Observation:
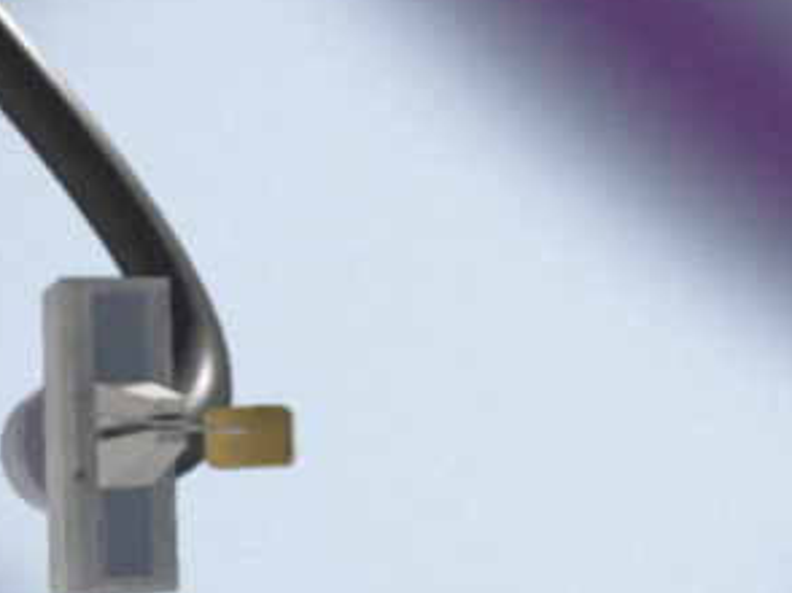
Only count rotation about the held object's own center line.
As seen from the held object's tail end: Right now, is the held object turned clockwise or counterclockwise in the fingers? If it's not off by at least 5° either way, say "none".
counterclockwise
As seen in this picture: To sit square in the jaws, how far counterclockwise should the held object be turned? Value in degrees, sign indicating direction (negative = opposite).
10
